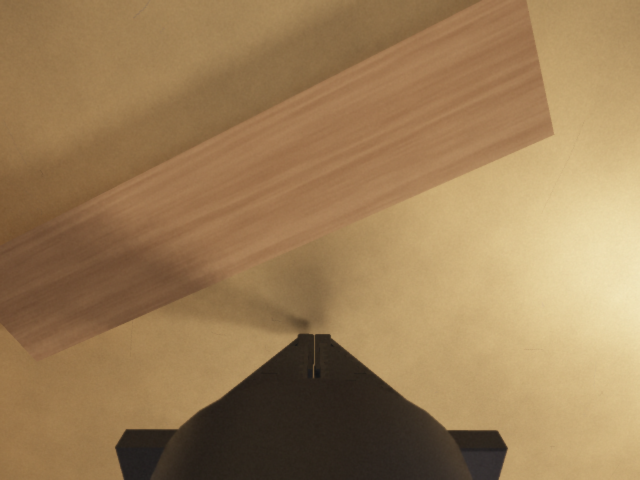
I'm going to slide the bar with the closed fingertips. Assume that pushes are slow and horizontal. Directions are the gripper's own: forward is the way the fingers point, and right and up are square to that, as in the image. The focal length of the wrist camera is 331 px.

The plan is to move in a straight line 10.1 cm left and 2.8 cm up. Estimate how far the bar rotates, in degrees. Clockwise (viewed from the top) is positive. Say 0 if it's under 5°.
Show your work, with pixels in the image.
The push goes from [314, 340] to [54, 277].
In the image, it goes mostly left.
The center of mass is at [237, 202].
The push's line passes below the center of mass.
Pushing left, below the center of mass, turns it clockwise.
Answer: 14

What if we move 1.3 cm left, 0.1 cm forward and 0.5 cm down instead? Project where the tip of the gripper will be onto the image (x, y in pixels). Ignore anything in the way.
[283, 347]

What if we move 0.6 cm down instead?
[314, 352]

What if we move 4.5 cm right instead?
[420, 341]

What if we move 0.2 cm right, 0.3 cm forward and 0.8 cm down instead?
[318, 350]
